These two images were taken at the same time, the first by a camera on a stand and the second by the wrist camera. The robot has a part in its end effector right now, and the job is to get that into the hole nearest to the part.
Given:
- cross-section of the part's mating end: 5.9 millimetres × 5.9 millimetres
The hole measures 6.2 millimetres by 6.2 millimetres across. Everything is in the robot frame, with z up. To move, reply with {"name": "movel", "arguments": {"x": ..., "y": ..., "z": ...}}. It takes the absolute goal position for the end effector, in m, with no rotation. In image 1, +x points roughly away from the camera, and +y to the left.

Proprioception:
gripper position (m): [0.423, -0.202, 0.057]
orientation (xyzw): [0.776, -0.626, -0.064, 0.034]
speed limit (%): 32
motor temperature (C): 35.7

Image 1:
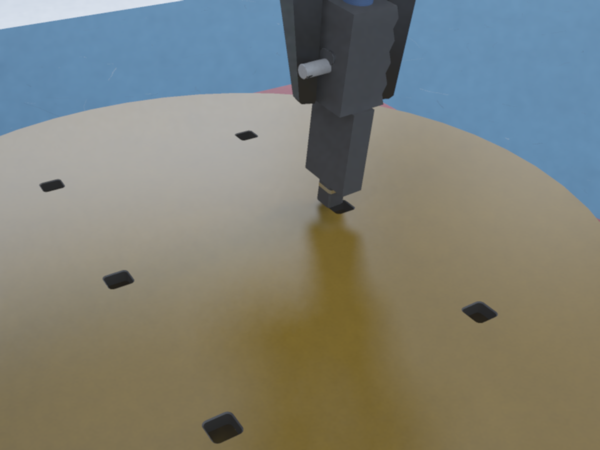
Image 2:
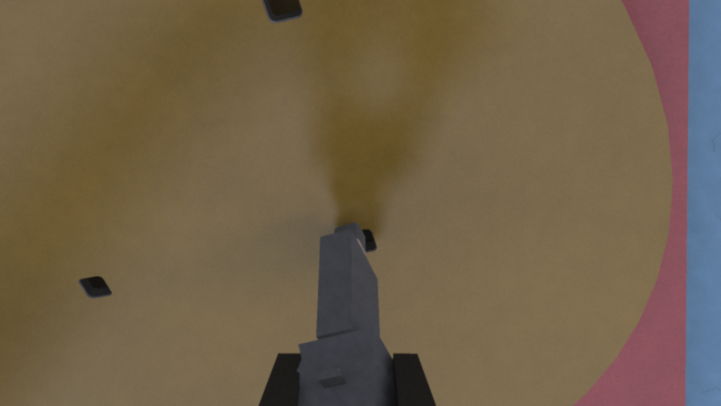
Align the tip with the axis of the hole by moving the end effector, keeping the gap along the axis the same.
{"name": "movel", "arguments": {"x": 0.421, "y": -0.205, "z": 0.057}}
